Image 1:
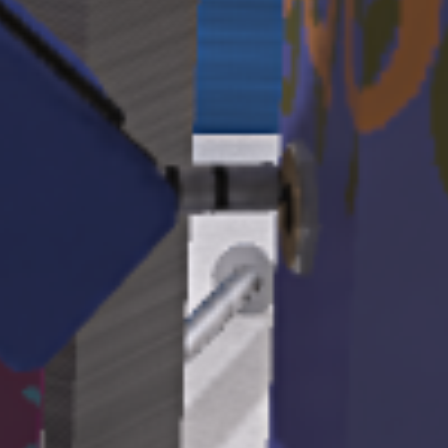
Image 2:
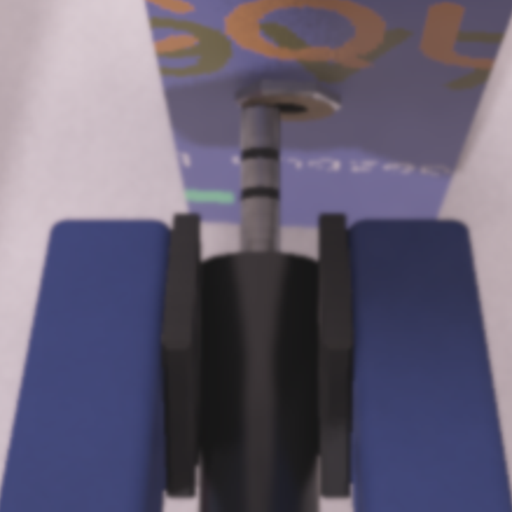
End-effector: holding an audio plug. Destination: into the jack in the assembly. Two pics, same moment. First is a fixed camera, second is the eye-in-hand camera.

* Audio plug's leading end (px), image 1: (280, 186)
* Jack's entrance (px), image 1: (289, 208)
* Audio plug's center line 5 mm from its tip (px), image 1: (212, 188)
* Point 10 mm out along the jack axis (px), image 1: (150, 210)
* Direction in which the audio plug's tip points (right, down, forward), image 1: [0.97, 0.01, 0.24]
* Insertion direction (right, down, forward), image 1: [0.98, 0.02, 0.19]
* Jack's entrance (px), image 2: (287, 108)
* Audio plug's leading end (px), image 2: (260, 106)
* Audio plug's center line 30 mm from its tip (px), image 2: (259, 454)
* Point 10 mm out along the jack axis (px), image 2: (282, 217)
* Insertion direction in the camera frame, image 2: [0.05, -0.92, 0.38]
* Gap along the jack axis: 0.2 mm
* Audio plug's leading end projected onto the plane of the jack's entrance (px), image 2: (260, 104)
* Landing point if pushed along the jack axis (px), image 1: (283, 186)
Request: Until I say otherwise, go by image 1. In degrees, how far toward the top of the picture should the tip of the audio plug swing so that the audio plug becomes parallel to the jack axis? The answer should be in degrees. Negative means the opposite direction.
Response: -1
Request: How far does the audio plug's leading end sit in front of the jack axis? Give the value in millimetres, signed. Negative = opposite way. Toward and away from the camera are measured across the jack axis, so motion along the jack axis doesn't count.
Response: -2.1
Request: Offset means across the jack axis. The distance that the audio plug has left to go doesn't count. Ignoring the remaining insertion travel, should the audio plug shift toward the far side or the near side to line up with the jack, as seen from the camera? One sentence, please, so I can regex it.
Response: It should shift toward the near side.
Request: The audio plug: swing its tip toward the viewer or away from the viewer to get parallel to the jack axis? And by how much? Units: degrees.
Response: Toward, 3°
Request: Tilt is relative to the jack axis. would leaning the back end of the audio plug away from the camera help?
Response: yes
